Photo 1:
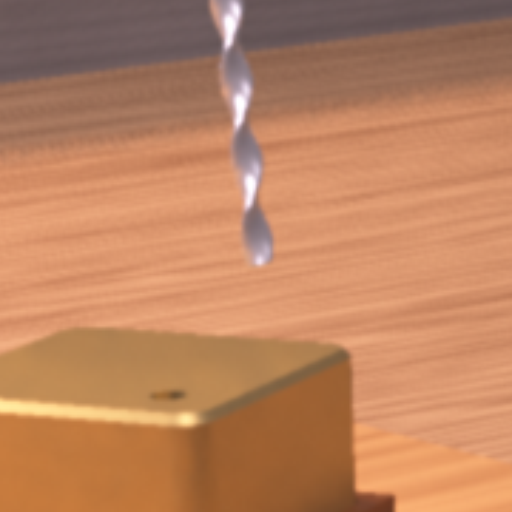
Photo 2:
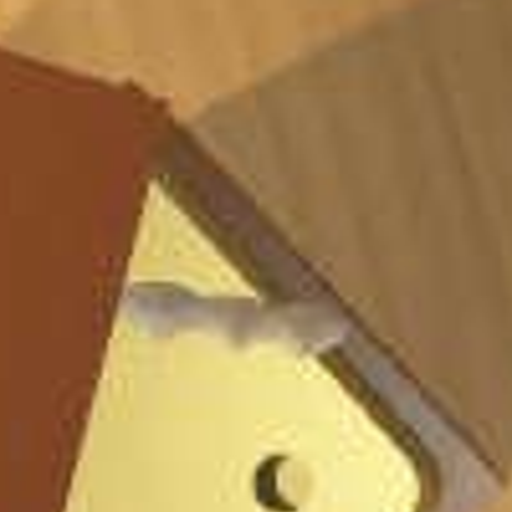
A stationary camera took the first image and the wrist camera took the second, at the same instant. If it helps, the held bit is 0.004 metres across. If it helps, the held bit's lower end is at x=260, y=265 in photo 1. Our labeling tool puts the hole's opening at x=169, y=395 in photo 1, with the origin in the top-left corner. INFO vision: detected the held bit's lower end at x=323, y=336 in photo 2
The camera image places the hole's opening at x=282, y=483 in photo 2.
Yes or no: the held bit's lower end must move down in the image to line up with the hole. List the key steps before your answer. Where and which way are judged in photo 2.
Leading end at x=323, y=336, hole at x=282, y=483
Gap along the axis ≈ 15.9 mm
Pushed straight in, it lands at x=341, y=345
Its miss has a component of 137.6 px up in the image
Scale that way ≈ 12.82 px/mm
Offset = 137.6 / 12.82 = 10.7 mm
So: Yes

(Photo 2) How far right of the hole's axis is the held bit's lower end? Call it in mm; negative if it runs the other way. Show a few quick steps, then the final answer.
Leading end at x=323, y=336, hole at x=282, y=483
Gap along the axis ≈ 15.9 mm
Pushed straight in, it lands at x=341, y=345
Its miss has a component of 59.1 px right
Scale that way ≈ 12.77 px/mm
Offset = 59.1 / 12.77 = 4.6 mm
So: +4.6

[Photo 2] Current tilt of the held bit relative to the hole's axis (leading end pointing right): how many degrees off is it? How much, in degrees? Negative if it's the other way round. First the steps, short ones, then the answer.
Leading end at x=323, y=336
20 mm back along its center line: x=189, y=318
If it were straight, that would be at x=294, y=323
The difference has a component of 106.8 px left
At about 15.89 px/mm, that's 106.8 / 15.89 = 6.7 mm
Its tail end leans asin(6.7 / 20) = 20° that way, so its leading end points right
So: +20

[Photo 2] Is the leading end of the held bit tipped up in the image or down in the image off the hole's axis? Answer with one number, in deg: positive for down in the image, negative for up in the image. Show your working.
Leading end at x=323, y=336
20 mm back along its center line: x=189, y=318
If it were straight, that would be at x=294, y=323
The difference has a component of 6.4 px up in the image
At about 16.01 px/mm, that's 6.4 / 16.01 = 0.4 mm
Its tail end leans asin(0.4 / 20) = 1° that way, so its leading end points down in the image
So: +1

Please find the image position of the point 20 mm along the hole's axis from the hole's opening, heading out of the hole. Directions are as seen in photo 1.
x=163, y=234

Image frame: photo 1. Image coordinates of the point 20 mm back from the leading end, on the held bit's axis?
x=239, y=105

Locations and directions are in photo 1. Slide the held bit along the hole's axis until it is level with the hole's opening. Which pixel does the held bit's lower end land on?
x=264, y=392

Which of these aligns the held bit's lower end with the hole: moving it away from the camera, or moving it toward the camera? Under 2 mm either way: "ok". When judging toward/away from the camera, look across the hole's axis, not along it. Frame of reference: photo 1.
ok

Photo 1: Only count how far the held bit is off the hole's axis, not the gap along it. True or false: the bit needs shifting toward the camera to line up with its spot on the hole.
False
